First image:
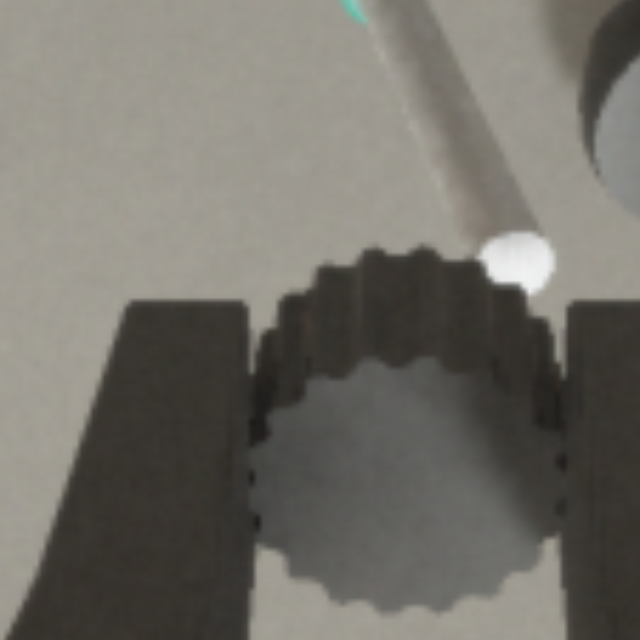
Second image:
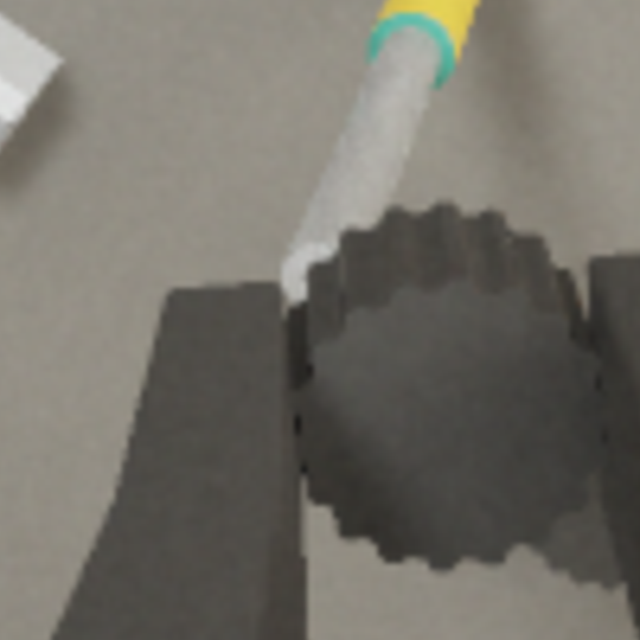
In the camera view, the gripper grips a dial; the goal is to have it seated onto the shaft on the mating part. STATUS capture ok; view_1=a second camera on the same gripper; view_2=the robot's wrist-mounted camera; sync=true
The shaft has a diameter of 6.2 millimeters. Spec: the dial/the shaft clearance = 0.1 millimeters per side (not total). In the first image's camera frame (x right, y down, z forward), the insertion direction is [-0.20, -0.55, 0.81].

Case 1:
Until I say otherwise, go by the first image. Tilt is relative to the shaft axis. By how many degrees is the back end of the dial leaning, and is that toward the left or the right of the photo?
11.0°, toward the left.
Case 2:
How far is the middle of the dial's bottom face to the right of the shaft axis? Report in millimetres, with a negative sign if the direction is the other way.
-10.5
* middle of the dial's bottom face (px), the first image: (407,374)
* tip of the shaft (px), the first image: (514,266)
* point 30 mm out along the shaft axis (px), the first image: (624,505)
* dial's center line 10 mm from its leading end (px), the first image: (407,459)
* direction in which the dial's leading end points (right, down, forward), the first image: [0.00, -0.57, 0.82]
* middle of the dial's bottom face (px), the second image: (436,340)
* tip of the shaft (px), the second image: (319,279)
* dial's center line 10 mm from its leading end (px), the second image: (446,404)
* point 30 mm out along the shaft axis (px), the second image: (241,471)
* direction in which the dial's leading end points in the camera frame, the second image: [0.00, -0.28, 0.96]
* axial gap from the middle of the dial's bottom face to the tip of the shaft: 11.6 mm
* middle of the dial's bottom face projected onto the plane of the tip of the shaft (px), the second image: (455,272)
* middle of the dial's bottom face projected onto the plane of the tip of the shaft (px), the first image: (376,288)
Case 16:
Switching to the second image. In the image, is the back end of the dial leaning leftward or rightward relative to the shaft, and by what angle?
Rightward, 10.7°
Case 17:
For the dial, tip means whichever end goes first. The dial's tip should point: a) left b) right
b
